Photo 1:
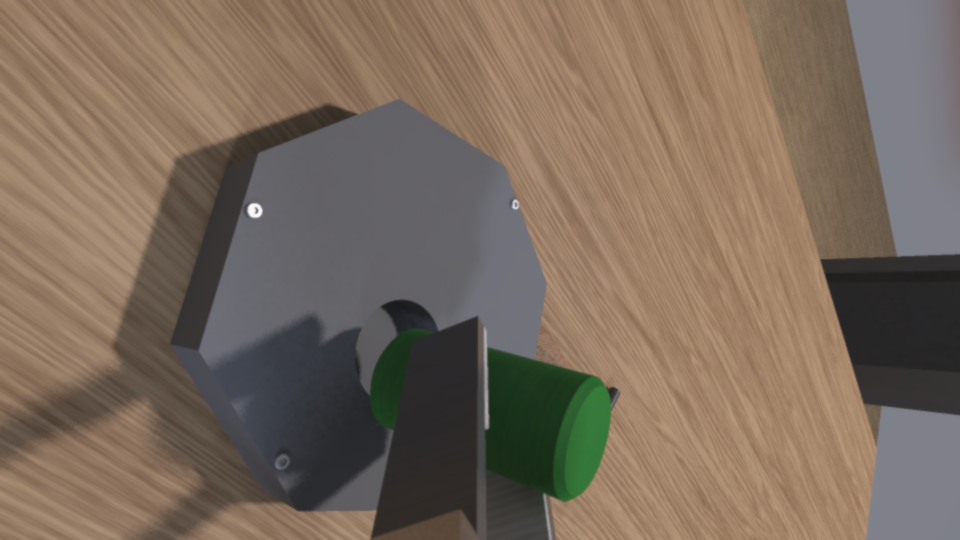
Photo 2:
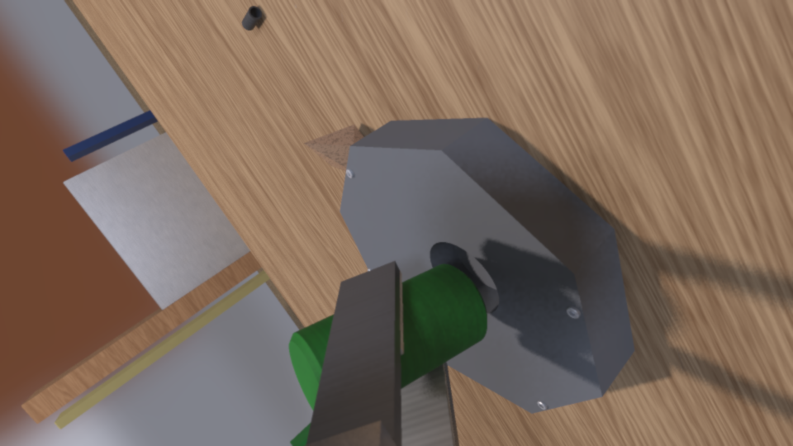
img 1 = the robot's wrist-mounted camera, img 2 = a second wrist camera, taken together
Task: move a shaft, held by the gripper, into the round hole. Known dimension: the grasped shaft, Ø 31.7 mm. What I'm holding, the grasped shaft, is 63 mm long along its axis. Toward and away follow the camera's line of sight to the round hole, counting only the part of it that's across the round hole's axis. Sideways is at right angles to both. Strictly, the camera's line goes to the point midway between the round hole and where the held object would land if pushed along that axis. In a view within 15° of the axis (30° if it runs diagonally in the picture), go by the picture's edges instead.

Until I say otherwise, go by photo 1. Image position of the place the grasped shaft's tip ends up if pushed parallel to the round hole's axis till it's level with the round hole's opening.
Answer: [380, 372]

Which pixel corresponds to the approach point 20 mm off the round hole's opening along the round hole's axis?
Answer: [439, 357]

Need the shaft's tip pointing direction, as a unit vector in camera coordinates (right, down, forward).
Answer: [-0.82, -0.14, 0.55]

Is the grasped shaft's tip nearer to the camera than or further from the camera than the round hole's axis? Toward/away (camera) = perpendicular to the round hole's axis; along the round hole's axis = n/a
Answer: nearer

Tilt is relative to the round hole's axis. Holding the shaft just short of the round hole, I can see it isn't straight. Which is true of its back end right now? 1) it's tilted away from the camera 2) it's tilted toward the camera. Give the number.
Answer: 1

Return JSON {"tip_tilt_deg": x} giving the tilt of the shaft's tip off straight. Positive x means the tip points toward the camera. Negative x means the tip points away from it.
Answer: {"tip_tilt_deg": 13.0}

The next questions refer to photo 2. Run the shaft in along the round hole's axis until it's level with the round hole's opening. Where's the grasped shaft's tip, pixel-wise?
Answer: [480, 282]

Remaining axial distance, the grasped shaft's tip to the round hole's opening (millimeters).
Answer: 11.8 mm

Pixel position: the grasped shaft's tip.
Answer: [461, 301]

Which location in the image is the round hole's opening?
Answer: [462, 278]

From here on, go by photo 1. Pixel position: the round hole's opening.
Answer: [401, 352]

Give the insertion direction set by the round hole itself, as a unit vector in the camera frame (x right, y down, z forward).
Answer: [-0.71, 0.03, 0.71]

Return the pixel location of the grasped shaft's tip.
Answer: [402, 376]

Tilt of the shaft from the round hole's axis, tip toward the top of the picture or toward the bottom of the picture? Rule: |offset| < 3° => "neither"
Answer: up

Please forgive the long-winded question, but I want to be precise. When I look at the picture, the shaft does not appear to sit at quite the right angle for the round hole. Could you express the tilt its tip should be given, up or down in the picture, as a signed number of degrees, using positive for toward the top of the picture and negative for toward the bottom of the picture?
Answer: -7.1°

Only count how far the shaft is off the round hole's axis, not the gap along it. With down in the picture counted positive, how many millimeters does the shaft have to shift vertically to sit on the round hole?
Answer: -7.7 mm

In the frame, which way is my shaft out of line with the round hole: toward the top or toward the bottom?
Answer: bottom

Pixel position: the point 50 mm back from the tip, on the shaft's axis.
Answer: [543, 424]

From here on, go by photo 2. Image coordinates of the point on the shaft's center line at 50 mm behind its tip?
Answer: [345, 363]

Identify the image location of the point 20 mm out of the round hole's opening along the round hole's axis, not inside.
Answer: [429, 309]

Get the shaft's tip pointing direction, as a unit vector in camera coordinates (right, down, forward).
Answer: [0.82, -0.32, 0.48]

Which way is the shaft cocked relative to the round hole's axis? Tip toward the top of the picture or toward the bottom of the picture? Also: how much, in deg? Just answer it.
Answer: down, 13.4°

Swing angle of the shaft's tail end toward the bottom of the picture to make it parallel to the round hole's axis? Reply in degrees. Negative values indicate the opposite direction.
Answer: 13.4
